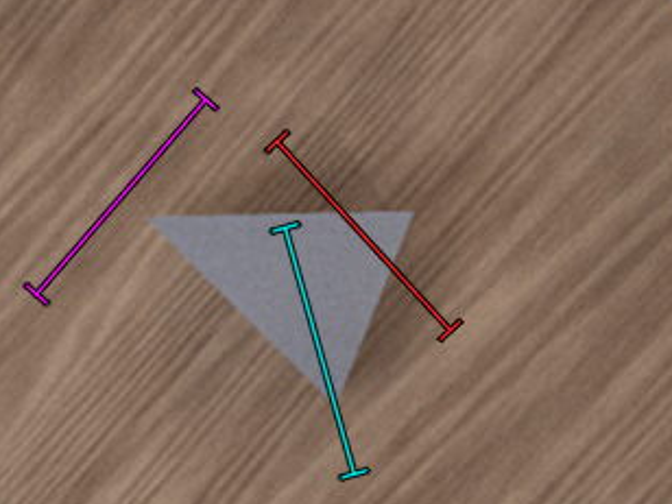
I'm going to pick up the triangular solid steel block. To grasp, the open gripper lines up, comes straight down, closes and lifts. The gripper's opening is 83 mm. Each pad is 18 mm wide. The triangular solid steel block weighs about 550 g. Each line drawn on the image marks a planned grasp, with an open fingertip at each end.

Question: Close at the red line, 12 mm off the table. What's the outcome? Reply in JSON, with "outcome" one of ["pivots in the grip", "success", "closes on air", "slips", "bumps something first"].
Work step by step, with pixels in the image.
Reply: Open fingertips: (277, 141) and (450, 330)
Way in: clear.
The fingers overlap it by 18 mm from their tips.
They meet a corner or a slope.
That's too steep for friction to hold.
Answer: {"outcome": "slips"}
